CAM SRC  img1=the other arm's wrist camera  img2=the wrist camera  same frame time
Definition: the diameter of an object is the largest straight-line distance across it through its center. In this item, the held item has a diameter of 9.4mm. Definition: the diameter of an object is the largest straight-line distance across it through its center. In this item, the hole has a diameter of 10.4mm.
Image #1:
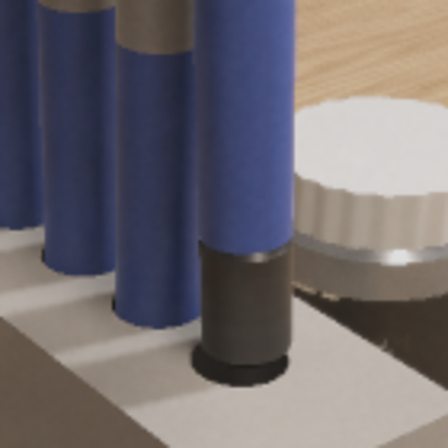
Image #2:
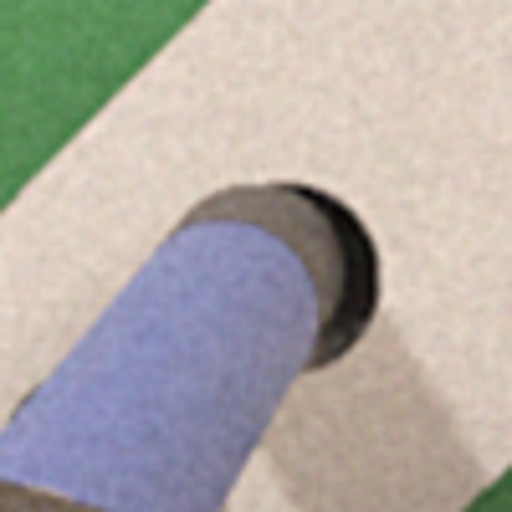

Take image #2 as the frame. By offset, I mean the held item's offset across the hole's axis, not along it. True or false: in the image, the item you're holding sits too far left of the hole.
True
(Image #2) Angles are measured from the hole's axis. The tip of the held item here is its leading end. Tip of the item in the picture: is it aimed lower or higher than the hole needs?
higher
